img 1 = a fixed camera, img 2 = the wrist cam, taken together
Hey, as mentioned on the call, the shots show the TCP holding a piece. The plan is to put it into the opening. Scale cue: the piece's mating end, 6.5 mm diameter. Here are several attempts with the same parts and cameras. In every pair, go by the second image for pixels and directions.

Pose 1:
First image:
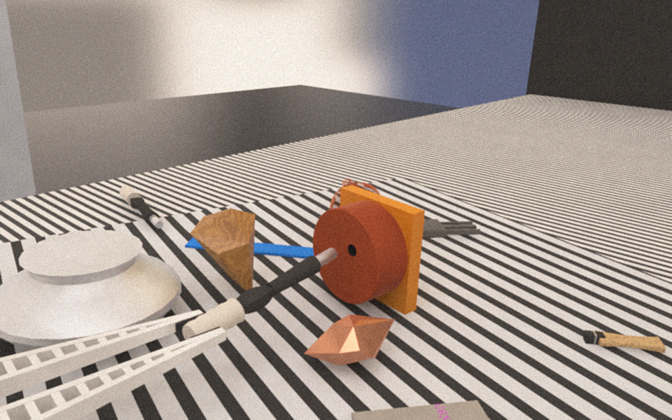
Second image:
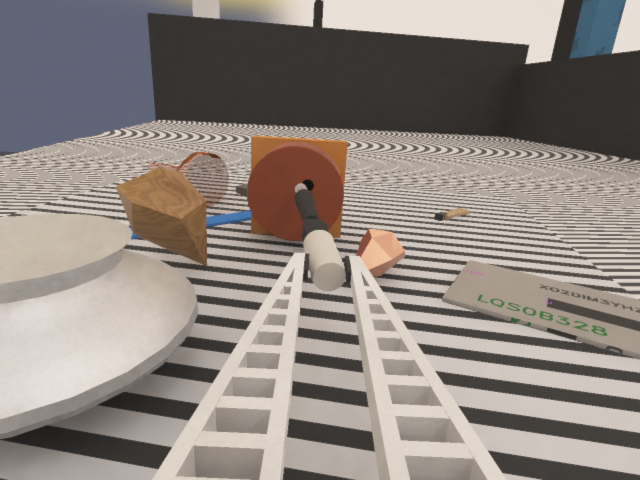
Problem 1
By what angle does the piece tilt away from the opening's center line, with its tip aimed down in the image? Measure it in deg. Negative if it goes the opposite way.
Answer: -5.8
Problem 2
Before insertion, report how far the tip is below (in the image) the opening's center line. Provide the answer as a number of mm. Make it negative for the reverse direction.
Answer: 0
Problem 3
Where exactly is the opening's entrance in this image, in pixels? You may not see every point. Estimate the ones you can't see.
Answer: (307, 185)
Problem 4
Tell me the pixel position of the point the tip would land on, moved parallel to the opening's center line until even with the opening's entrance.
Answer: (301, 184)

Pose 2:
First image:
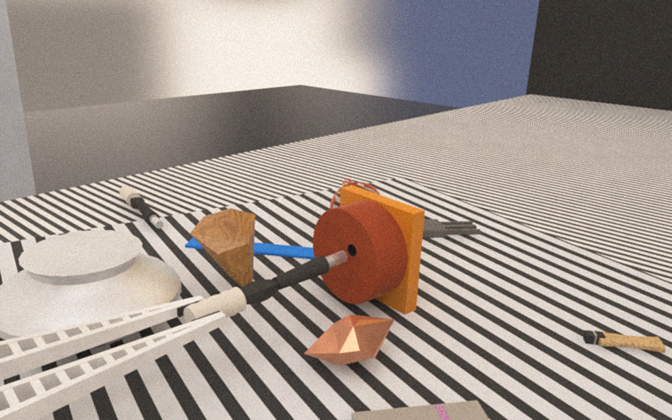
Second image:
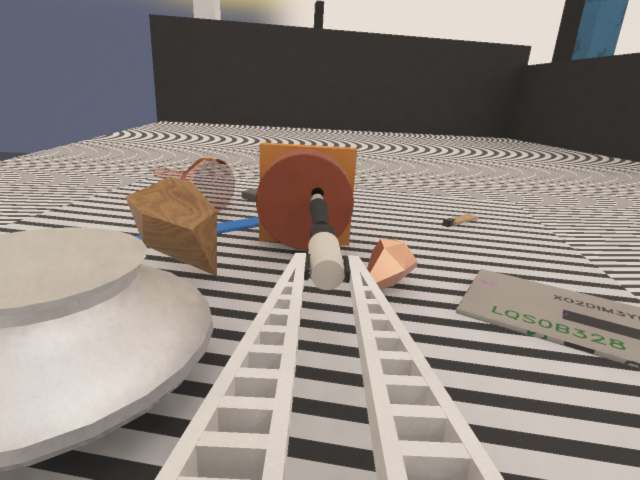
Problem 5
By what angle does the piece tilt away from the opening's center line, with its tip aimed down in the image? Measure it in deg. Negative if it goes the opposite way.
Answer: -1.6
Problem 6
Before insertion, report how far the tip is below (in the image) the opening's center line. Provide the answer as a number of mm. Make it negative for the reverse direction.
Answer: 2
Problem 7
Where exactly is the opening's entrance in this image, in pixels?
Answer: (317, 193)
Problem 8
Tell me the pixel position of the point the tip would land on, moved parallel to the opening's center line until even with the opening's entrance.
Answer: (317, 196)
